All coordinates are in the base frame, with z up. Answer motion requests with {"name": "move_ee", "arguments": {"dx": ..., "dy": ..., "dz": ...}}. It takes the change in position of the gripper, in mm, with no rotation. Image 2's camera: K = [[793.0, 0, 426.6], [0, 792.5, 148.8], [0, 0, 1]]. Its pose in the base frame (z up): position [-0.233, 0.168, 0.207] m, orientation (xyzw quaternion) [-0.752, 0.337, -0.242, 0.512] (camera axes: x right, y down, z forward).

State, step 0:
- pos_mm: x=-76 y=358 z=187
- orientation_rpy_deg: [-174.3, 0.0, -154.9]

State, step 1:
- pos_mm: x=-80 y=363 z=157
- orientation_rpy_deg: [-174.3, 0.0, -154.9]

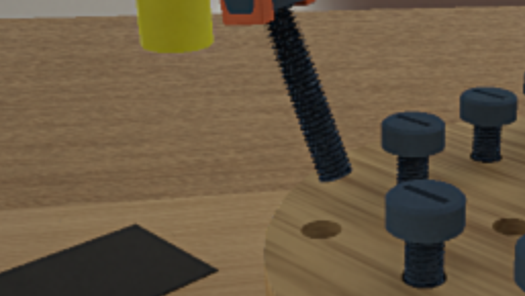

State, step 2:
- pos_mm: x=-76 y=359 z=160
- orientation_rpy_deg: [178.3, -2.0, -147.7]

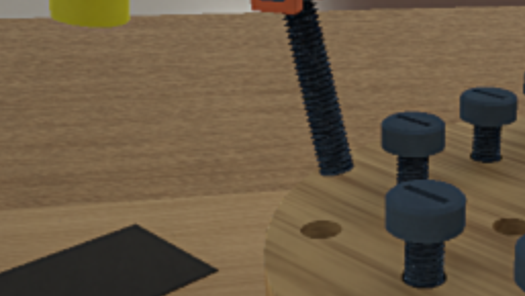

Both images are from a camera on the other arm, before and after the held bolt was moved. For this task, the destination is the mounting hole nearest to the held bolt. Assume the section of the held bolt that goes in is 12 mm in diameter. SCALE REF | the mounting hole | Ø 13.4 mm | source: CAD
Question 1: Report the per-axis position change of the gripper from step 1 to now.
x=4 y=-4 z=3
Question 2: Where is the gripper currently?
x=-76 y=359 z=160
